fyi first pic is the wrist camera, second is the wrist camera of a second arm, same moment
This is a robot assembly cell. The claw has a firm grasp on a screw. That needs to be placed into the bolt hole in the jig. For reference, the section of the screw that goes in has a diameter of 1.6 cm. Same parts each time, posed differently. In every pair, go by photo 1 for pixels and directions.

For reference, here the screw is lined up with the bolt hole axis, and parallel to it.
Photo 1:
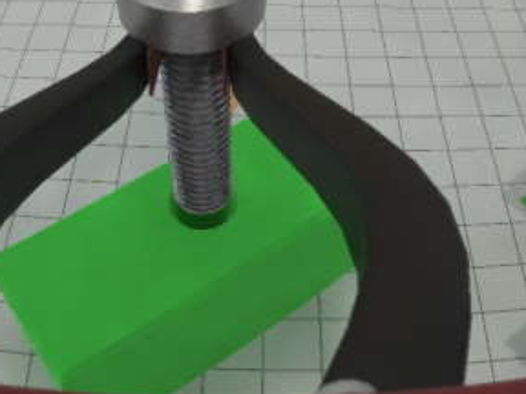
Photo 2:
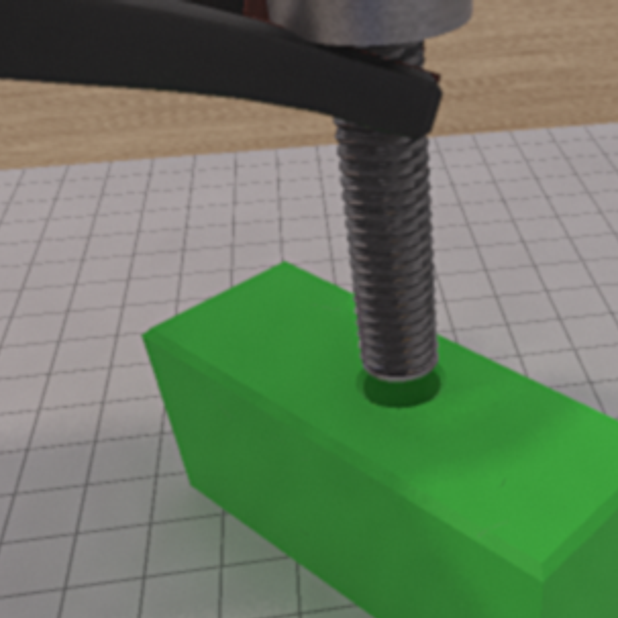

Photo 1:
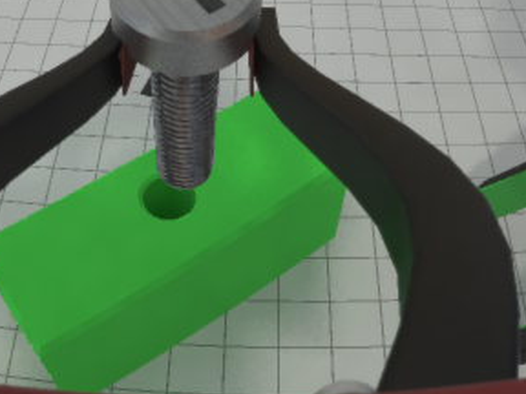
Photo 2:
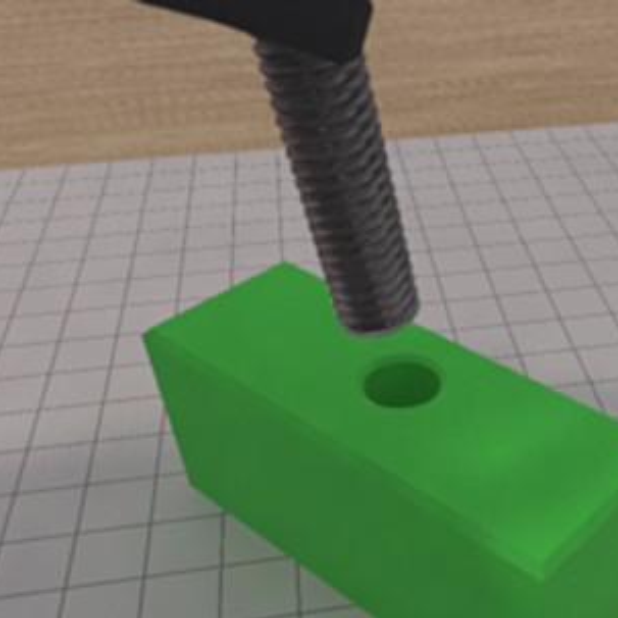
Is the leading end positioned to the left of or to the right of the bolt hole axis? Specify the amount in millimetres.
Right, 5 mm

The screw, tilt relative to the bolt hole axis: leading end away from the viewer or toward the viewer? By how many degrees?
Away, 8°

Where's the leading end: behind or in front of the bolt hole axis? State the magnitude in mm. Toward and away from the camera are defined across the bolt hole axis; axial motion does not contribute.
In front, 4 mm

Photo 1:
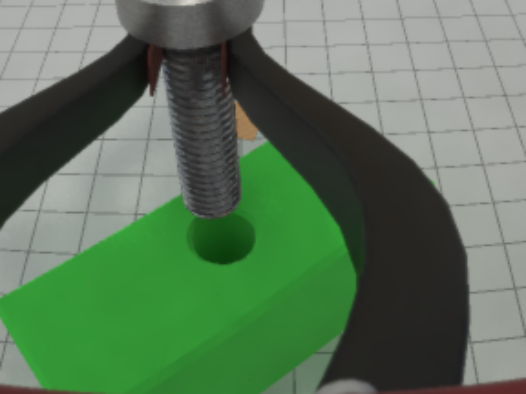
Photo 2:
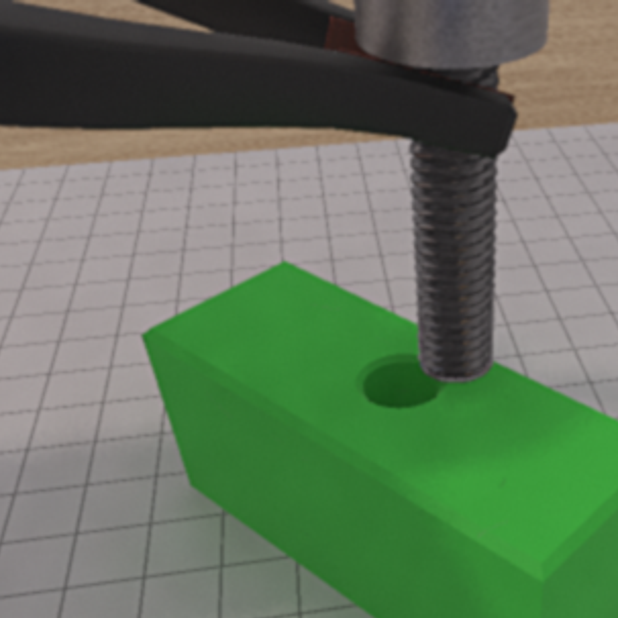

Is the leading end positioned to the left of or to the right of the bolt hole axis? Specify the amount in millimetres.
Left, 2 mm

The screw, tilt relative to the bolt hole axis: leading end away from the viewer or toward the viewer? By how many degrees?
0°

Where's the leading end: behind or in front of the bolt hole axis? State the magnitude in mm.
Behind, 12 mm

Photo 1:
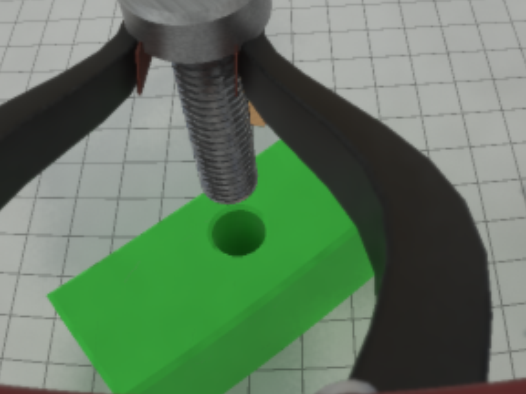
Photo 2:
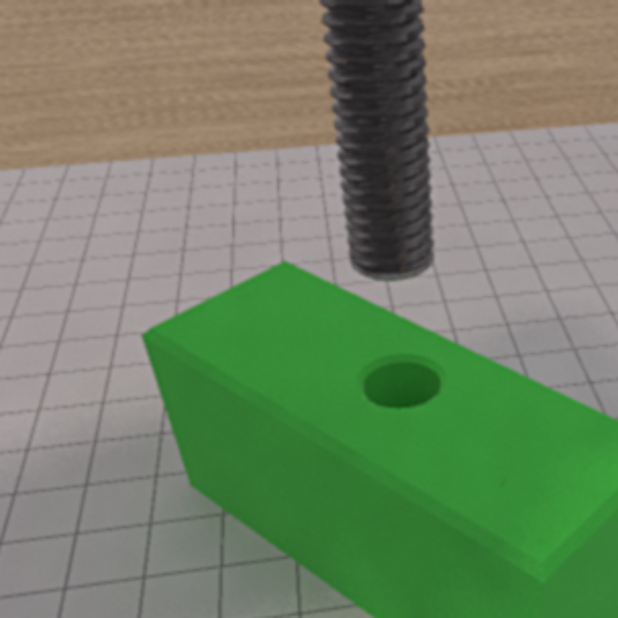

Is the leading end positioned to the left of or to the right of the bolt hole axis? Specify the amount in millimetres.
0 mm

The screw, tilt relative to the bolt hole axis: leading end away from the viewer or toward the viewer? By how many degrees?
0°

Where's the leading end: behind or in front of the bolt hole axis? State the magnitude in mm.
0 mm

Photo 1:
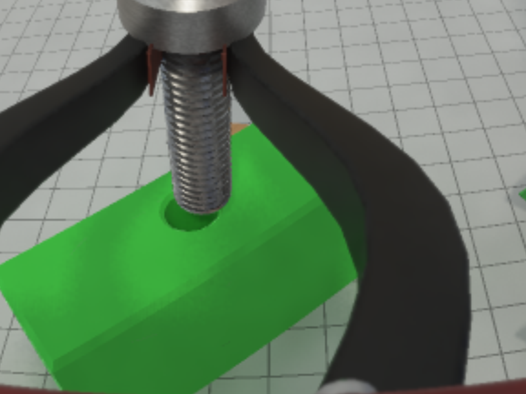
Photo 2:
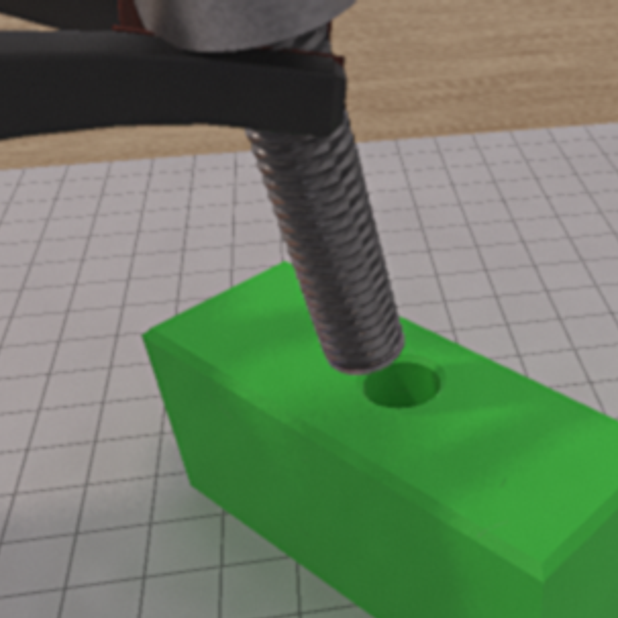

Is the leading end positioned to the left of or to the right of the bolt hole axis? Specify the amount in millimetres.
Right, 4 mm

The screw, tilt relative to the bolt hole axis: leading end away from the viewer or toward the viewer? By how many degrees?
Away, 10°

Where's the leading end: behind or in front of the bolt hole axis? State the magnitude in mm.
In front, 8 mm

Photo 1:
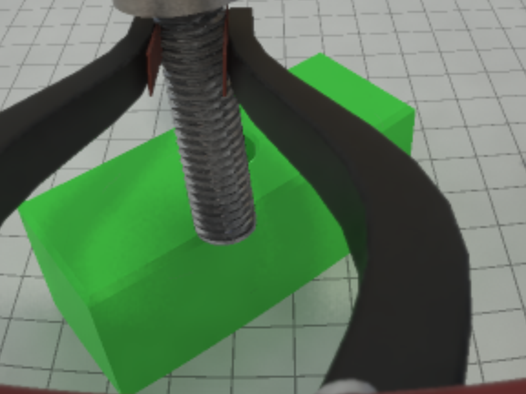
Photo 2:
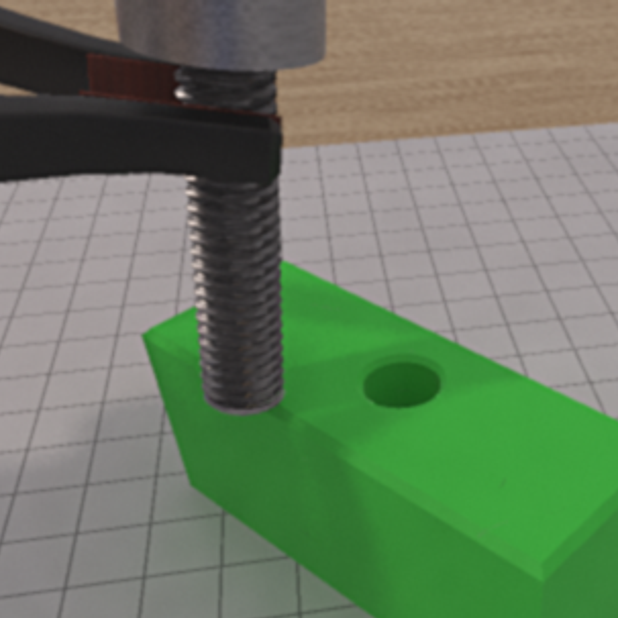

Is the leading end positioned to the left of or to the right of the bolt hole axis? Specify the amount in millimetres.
Left, 2 mm

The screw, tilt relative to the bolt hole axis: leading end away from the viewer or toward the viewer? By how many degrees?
Toward, 9°

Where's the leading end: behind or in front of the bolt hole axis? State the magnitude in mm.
In front, 32 mm
